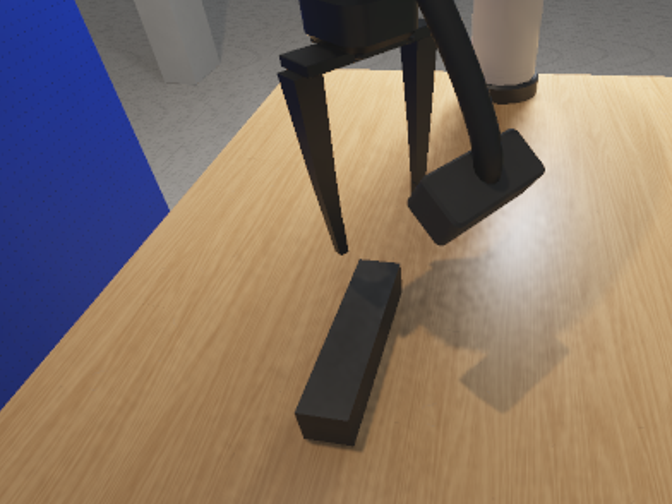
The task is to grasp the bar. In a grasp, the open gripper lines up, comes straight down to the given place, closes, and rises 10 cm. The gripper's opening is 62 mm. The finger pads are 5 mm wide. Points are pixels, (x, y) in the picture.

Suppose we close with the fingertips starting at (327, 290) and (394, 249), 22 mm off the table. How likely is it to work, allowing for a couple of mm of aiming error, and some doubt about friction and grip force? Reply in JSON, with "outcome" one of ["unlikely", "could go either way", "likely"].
{"outcome": "unlikely"}
